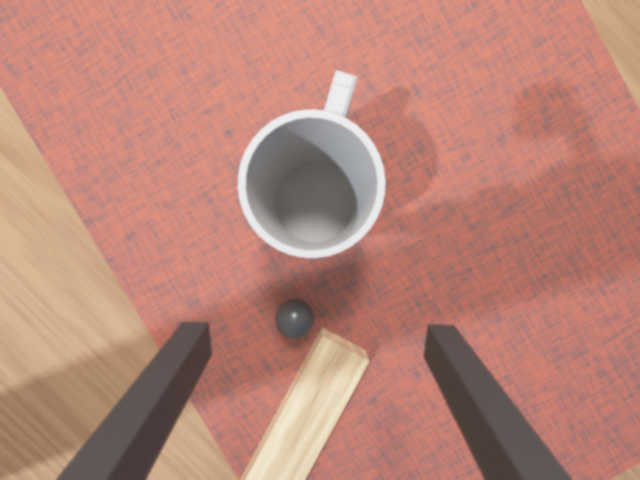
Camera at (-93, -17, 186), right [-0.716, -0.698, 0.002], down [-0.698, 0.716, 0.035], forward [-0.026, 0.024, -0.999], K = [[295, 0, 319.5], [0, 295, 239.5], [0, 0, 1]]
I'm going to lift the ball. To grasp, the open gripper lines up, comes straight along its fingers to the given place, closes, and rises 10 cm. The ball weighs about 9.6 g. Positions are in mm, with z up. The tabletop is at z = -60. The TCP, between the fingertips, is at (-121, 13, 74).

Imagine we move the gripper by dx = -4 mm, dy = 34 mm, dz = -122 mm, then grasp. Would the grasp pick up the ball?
Yes

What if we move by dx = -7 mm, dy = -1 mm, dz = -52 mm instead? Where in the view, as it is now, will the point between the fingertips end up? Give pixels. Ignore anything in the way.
(328, 311)

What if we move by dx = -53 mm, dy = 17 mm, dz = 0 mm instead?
(385, 461)
